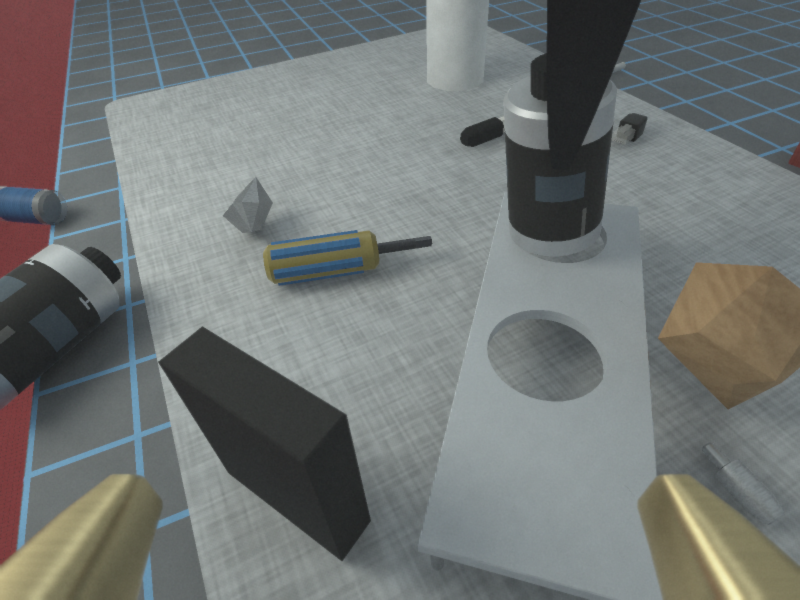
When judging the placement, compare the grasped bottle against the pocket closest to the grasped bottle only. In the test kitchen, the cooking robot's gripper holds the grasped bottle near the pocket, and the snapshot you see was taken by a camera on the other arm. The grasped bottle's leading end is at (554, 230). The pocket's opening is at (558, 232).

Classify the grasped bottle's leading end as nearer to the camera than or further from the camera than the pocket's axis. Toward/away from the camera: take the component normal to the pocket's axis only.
nearer
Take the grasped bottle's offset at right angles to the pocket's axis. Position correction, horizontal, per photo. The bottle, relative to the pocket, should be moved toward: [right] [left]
Right
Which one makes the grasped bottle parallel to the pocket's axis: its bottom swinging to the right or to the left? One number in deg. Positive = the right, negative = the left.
-8
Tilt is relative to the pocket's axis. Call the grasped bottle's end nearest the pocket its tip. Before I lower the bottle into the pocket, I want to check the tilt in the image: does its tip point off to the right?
Yes
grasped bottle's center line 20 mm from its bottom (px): (555, 199)
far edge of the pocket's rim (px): (563, 206)
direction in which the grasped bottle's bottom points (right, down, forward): [0.18, 0.70, 0.69]
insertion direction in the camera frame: [0.05, 0.70, 0.71]
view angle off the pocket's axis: 53°
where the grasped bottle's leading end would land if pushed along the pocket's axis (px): (553, 235)
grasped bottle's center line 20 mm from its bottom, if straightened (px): (560, 199)
